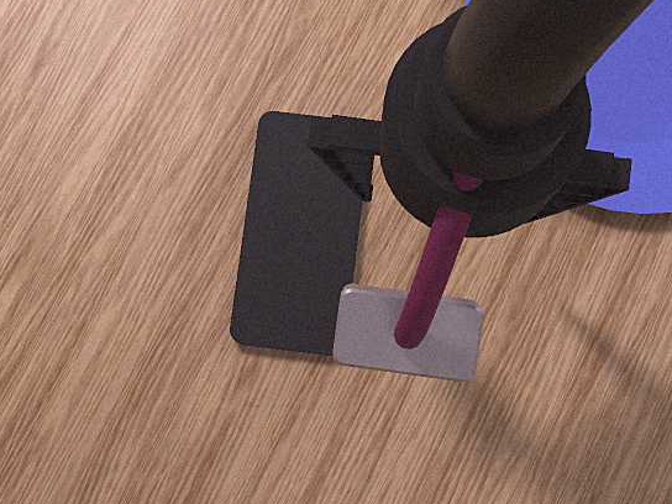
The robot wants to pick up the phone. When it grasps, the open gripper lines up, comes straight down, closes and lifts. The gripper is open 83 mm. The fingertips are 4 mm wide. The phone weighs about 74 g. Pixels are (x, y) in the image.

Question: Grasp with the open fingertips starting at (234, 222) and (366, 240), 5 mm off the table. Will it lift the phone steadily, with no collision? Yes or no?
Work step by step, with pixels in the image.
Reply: Way in: clear.
The fingers overlap it by 4 mm from their tips.
Width at the pads: 70 mm
Once gripped, the pads press on it head-on.
Weight: about 74 g
Center of mass: (301, 231), 0 mm horizontally from the middle of where it's gripped
The pads can hold that.
Answer: Yes
